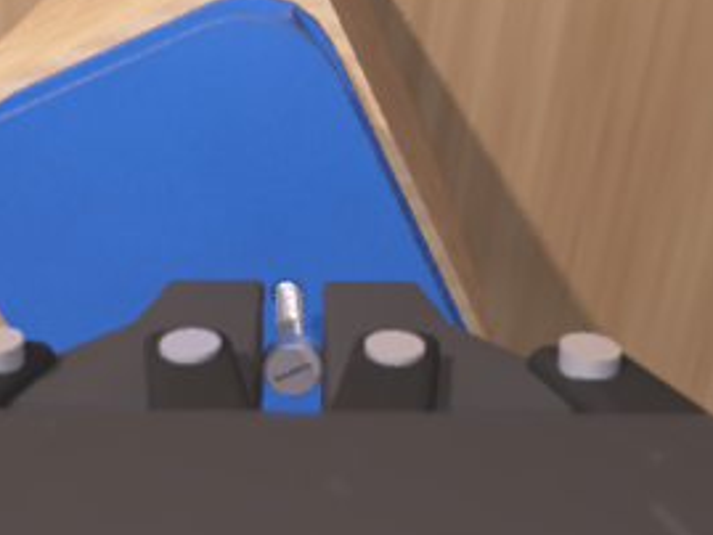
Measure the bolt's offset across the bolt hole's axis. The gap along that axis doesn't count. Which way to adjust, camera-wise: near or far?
Far.
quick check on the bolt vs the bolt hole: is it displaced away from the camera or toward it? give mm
toward the camera, 2.4 mm
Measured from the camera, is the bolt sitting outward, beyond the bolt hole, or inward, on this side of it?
Inward
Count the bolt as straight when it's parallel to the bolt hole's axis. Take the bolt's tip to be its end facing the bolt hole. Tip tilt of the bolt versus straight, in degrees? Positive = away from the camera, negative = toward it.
+4°
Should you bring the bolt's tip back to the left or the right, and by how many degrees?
The right, 2°
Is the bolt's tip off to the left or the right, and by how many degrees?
The left, 2°
